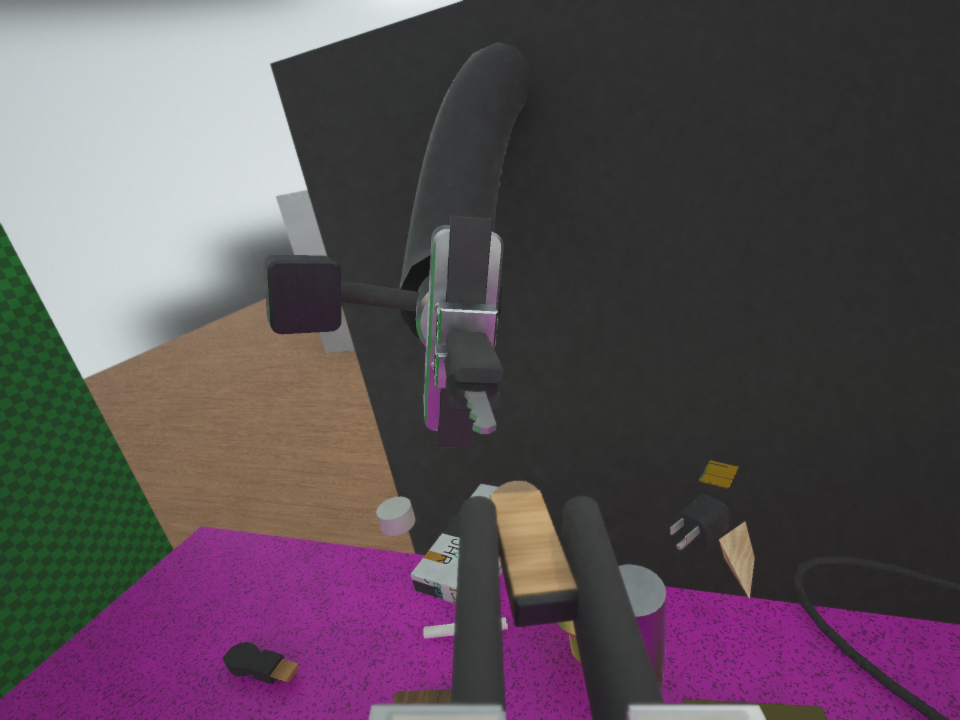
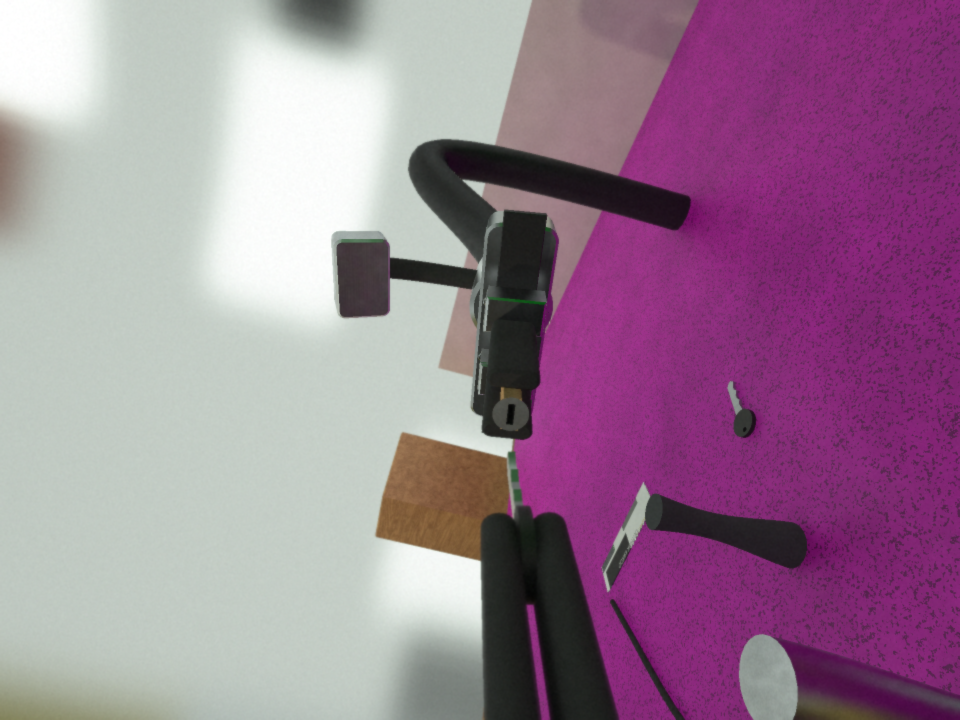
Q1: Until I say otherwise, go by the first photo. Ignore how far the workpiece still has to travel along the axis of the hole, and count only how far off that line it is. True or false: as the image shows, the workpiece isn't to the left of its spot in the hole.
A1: False
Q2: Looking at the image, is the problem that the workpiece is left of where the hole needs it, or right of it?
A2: It's left of it.
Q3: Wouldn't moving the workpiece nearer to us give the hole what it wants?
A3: No
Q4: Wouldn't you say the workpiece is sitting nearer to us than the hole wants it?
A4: Yes
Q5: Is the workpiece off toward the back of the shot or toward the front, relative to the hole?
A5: Toward the front
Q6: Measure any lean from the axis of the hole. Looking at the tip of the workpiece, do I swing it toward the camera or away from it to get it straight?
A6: Away
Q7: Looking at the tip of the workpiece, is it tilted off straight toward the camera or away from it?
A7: Toward
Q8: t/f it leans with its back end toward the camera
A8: false
